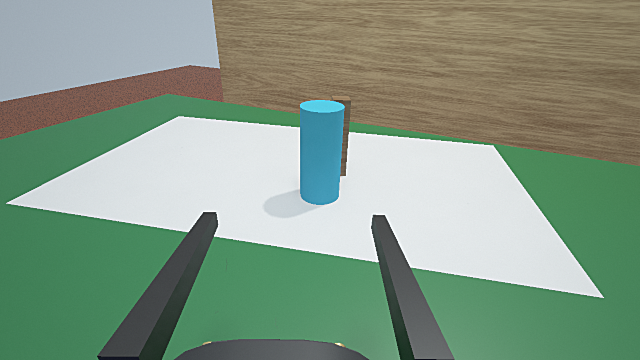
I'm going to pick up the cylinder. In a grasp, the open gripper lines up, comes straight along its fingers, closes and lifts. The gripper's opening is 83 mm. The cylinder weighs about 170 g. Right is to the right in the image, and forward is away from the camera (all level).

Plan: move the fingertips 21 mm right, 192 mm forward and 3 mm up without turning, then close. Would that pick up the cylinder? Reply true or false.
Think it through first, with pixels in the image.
Open fingertips: [288, 110] and [366, 112]
Their height above the table: 104 mm
Way in: clear.
The fingers overlap it by 22 mm from their tips.
Width at the pads: 47 mm
Once gripped, the pads press on it about 5° from head-on.
Weight: about 170 g
Center of mass: [320, 153]
The pads can hold that.
Answer: true
